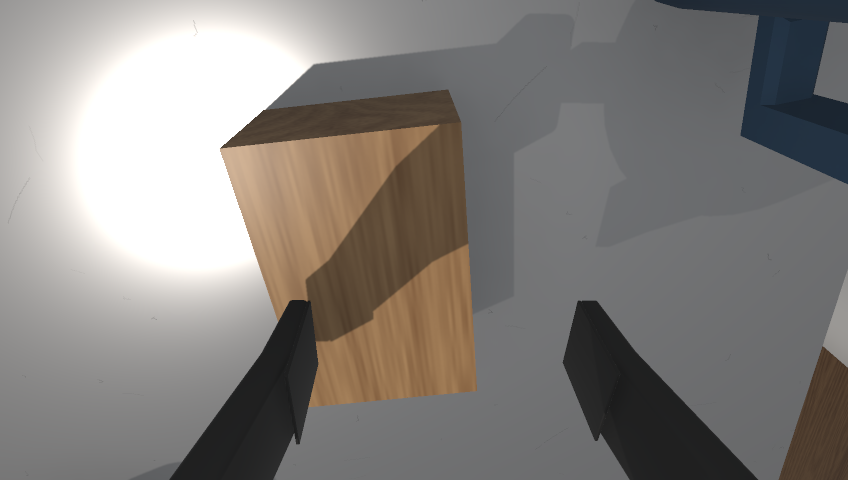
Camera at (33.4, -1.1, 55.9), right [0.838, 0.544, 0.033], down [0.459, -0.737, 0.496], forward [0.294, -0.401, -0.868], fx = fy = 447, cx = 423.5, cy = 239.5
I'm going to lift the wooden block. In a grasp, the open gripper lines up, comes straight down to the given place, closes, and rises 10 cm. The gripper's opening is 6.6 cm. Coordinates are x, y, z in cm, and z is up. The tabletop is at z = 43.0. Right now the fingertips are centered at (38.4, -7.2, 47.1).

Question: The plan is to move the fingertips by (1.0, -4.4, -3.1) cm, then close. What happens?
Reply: A finger catches its edge, and pushes it aside.

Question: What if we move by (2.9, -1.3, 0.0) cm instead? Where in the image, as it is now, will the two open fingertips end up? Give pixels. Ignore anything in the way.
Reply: (387, 402) and (614, 400)

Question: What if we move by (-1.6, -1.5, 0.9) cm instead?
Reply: (217, 373) and (490, 372)

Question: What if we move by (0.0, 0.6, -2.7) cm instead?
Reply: (339, 261) and (555, 262)

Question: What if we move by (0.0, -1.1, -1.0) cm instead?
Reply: (303, 336) and (532, 335)

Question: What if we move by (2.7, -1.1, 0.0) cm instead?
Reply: (383, 397) and (612, 395)

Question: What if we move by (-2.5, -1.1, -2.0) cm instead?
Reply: (231, 275) and (459, 276)

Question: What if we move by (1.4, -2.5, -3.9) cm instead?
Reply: (338, 320) and (518, 320)
